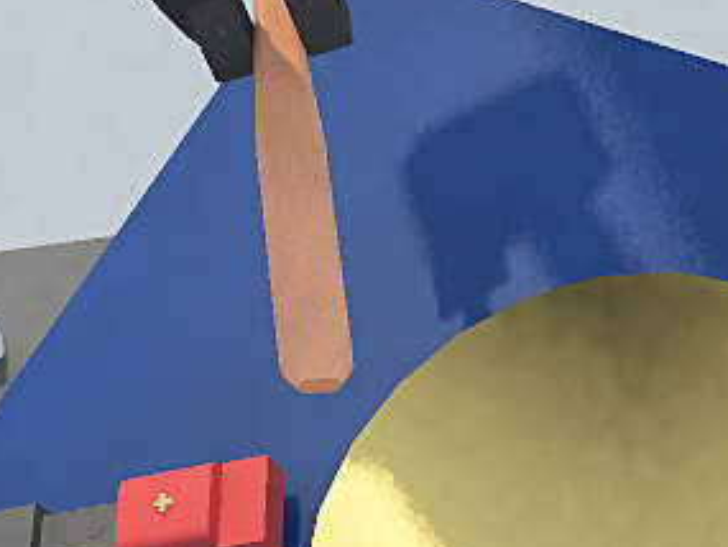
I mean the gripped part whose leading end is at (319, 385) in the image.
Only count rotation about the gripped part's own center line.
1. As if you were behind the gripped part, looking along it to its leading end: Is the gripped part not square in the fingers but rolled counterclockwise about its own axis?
yes

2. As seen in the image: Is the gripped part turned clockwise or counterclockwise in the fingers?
clockwise

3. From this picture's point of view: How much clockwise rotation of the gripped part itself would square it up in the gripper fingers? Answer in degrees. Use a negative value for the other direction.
-22

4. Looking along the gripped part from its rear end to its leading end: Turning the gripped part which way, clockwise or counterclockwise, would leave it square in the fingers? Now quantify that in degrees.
clockwise, 22°
